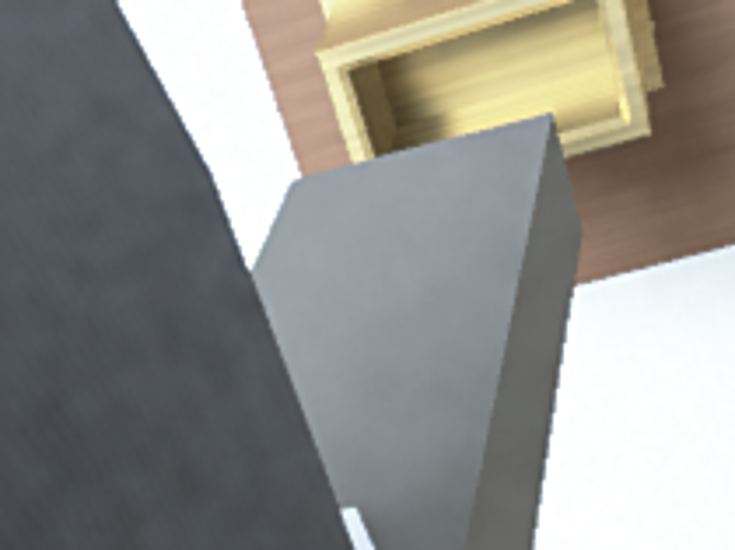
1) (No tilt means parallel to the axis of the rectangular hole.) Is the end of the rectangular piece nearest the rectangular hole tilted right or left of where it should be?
right
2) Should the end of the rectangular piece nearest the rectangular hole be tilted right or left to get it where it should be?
left
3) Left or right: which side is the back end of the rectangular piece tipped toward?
Left
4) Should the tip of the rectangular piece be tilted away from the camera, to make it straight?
Yes
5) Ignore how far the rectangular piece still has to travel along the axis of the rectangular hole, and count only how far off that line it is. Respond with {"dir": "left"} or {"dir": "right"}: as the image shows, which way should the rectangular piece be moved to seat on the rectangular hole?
{"dir": "right"}
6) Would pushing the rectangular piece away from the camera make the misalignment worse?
Yes
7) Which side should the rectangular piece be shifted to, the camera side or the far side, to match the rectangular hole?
The camera side, 4.4 mm.
